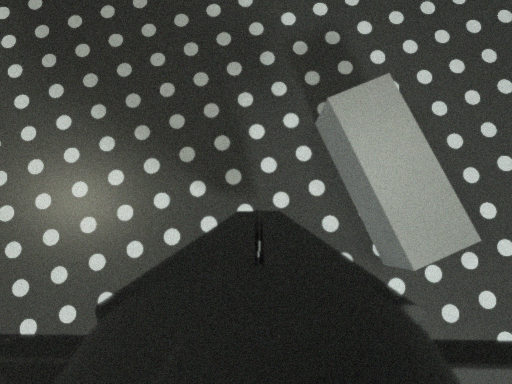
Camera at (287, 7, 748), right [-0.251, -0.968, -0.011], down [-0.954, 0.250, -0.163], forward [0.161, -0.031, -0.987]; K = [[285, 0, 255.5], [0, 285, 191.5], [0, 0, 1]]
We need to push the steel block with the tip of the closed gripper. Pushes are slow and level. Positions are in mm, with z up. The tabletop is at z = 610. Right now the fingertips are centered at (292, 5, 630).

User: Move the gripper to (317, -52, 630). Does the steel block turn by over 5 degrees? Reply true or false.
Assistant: true

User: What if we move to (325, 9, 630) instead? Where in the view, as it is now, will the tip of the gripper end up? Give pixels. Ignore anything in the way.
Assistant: (231, 154)

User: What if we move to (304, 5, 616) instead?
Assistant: (252, 203)
